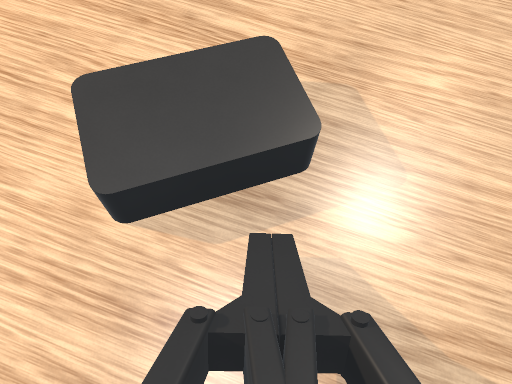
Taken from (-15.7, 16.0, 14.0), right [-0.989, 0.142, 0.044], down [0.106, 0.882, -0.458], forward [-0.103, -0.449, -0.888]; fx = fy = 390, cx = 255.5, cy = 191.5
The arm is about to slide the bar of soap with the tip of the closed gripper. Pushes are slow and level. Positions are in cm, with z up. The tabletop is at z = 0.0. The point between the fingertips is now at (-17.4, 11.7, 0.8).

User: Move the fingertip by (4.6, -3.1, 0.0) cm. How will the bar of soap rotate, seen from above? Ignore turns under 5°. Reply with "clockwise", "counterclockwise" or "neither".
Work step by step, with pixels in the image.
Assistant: The push goes from (270, 249) to (137, 187).
In the image, it goes mostly left.
The center of mass is at (197, 125). Projected to the push's height, it's at (199, 132).
The push's line passes below the center of mass.
Pushing left, below the center of mass, turns it clockwise.
Answer: clockwise

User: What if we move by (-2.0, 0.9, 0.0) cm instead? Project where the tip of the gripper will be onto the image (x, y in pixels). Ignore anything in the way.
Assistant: (328, 266)
